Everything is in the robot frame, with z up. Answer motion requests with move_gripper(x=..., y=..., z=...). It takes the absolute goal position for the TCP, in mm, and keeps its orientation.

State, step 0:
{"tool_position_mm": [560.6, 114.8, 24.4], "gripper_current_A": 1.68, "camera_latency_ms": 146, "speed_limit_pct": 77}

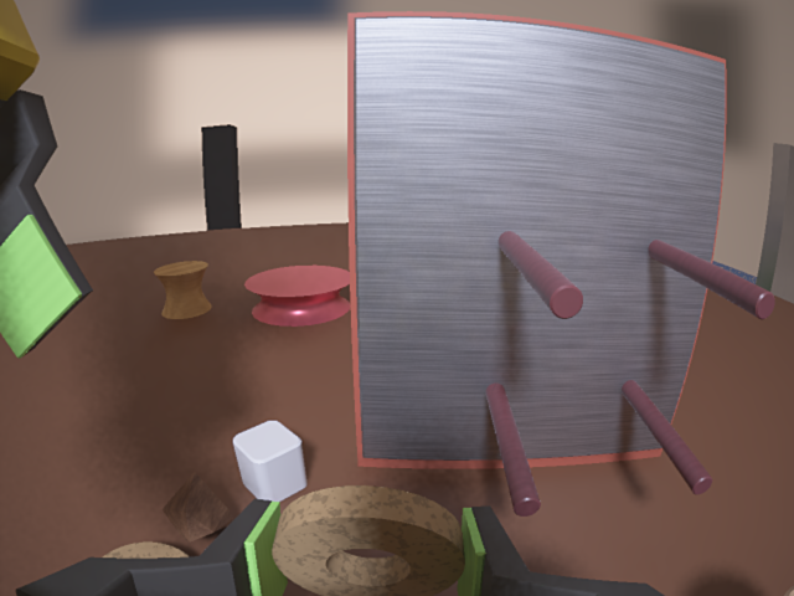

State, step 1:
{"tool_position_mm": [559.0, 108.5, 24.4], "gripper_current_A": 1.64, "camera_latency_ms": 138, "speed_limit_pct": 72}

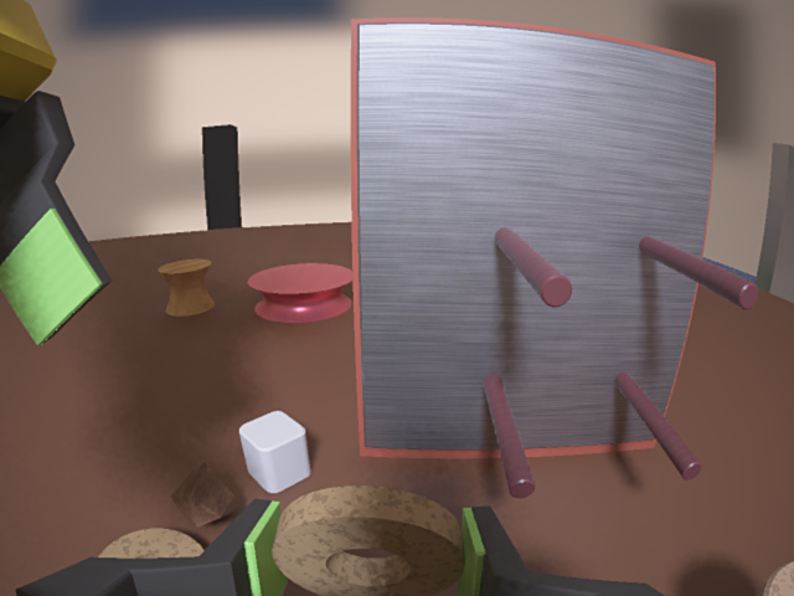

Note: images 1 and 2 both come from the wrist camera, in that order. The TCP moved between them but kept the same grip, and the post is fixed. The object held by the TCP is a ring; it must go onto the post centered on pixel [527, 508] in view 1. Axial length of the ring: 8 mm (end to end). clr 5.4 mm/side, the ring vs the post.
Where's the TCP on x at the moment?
559.0 mm

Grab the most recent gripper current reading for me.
1.64 A

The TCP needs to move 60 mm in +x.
move_gripper(x=619.0, y=108.5, z=24.4)

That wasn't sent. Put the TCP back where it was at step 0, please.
move_gripper(x=560.6, y=114.8, z=24.4)
